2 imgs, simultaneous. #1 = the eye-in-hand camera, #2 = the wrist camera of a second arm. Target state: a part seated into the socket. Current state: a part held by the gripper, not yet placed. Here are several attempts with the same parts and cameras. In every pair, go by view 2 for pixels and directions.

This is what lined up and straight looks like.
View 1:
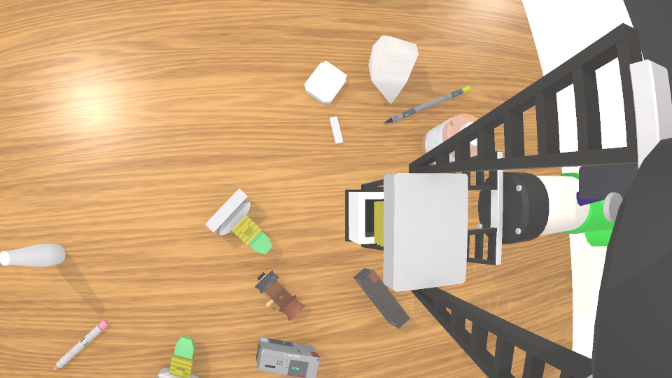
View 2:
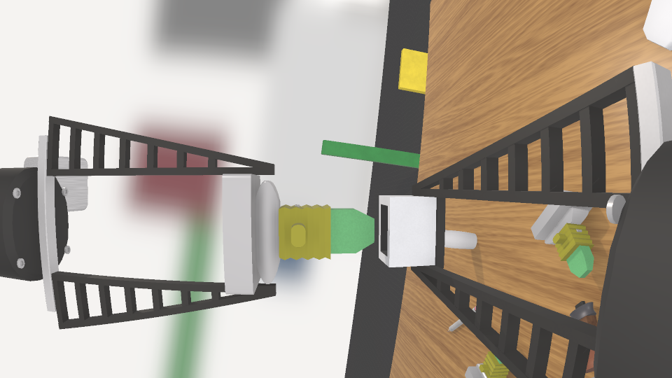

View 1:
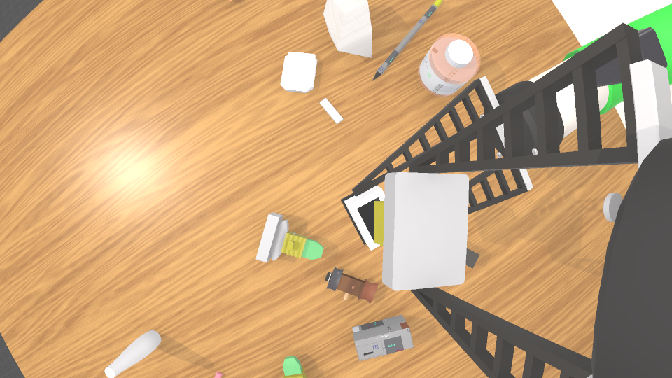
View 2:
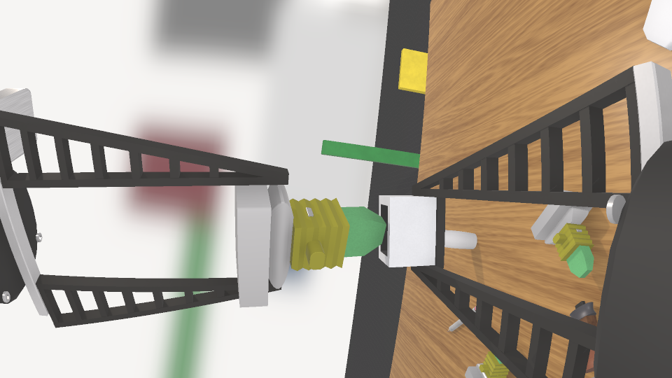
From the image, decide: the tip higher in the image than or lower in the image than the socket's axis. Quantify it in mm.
Lower, 0.4 mm
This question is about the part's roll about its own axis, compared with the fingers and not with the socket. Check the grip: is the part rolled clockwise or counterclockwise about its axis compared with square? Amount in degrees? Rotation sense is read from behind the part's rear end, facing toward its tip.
Clockwise, 1°
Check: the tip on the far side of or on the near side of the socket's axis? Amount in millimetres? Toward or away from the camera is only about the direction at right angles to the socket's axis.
Near side, 1.9 mm
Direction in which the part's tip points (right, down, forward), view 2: [0.96, -0.01, 0.29]

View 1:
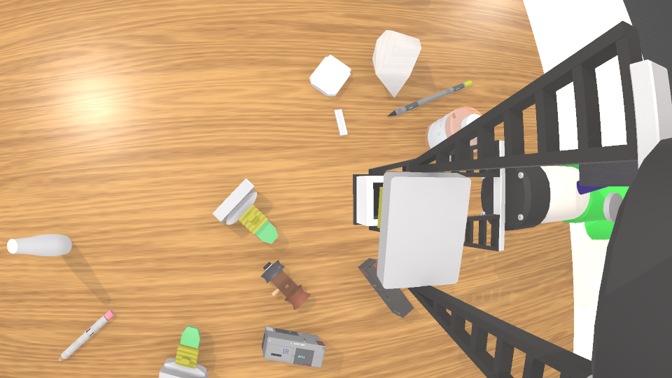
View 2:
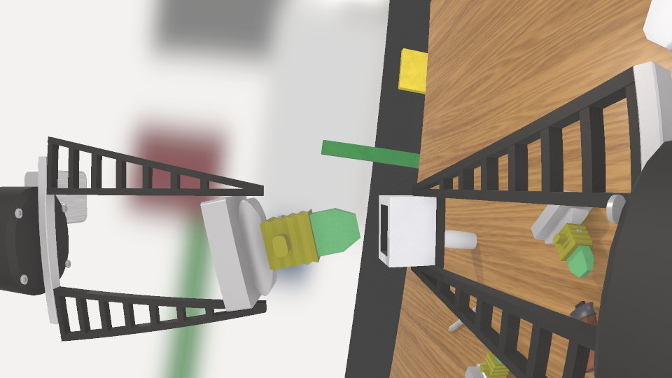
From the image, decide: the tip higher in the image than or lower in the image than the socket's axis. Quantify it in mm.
Higher, 2.2 mm
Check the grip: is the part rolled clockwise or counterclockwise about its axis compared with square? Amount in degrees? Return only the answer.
Clockwise, 1°
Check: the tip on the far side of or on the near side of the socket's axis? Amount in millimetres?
Far side, 2.0 mm
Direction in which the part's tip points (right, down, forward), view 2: [0.98, -0.20, -0.01]

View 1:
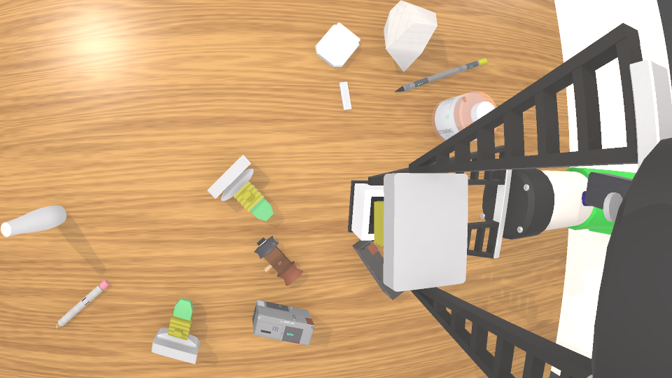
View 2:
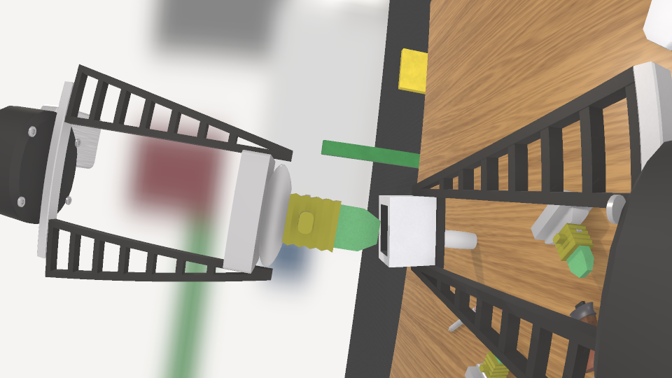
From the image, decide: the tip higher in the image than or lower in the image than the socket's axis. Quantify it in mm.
Lower, 1.1 mm
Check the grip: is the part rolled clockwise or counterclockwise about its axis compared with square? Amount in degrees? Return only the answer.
0°
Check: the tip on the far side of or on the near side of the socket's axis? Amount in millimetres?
Far side, 2.1 mm
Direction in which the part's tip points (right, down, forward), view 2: [0.98, 0.18, 0.10]

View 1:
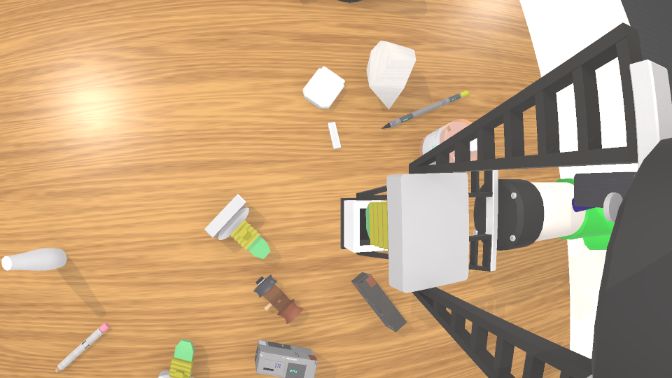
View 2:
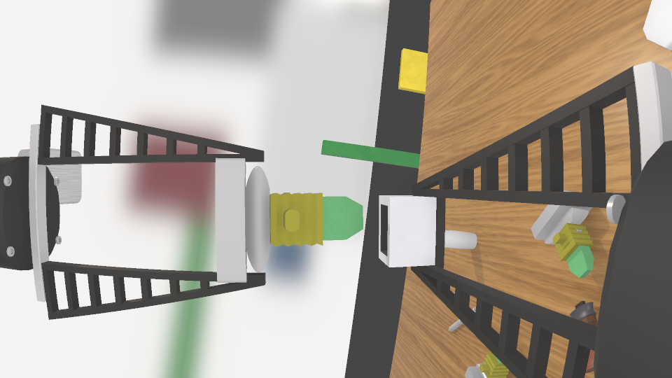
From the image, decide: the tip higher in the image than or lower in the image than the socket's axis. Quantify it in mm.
Higher, 6.0 mm
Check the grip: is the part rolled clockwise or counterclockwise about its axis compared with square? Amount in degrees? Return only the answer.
Counterclockwise, 2°
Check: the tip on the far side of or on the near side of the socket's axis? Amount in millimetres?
Far side, 3.3 mm
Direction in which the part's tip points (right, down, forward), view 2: [0.97, 0.00, 0.23]

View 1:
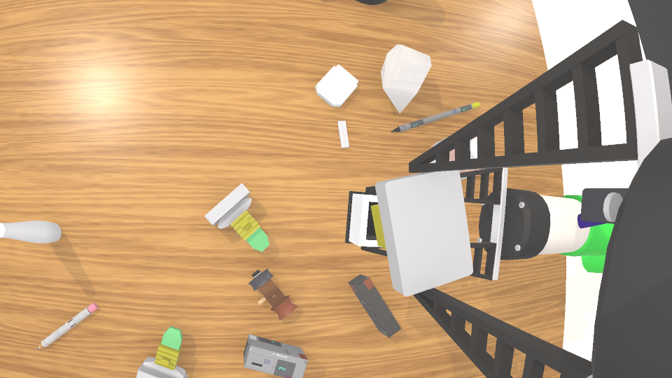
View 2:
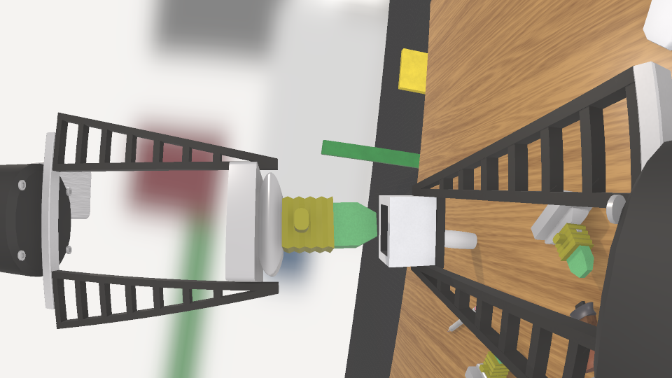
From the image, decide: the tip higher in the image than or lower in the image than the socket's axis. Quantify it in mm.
Higher, 2.1 mm
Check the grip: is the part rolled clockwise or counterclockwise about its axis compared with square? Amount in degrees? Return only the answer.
Counterclockwise, 11°
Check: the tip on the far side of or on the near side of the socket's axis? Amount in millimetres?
Far side, 0.9 mm
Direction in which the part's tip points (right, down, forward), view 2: [0.99, 0.00, 0.10]
